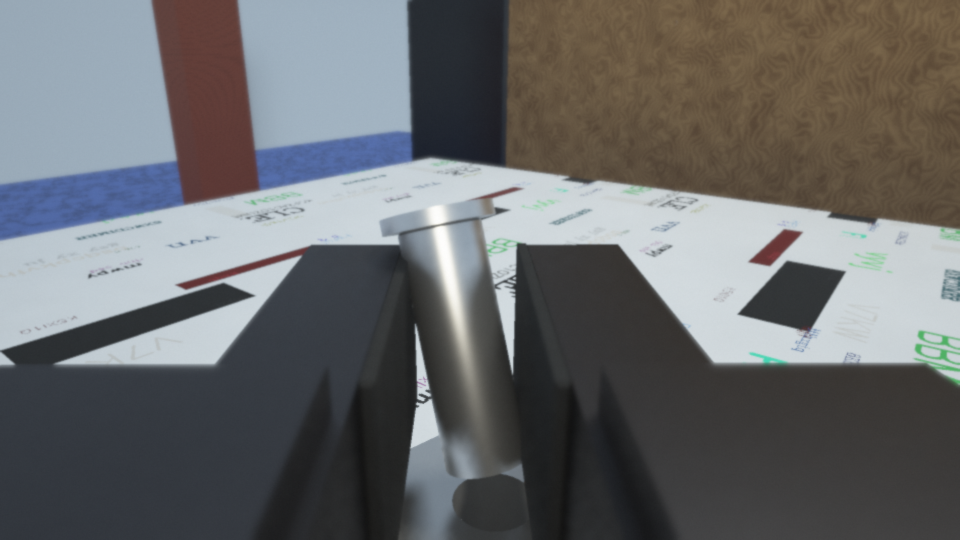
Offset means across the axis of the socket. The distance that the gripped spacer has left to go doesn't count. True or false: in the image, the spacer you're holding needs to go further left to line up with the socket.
False

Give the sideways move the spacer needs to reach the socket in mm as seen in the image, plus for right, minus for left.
+1.0 mm

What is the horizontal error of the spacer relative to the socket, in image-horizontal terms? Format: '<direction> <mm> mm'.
left 1.0 mm

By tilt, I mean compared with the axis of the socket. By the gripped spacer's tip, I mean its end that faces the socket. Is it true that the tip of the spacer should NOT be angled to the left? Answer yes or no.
no

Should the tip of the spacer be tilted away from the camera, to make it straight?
Yes

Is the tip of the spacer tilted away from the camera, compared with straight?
No
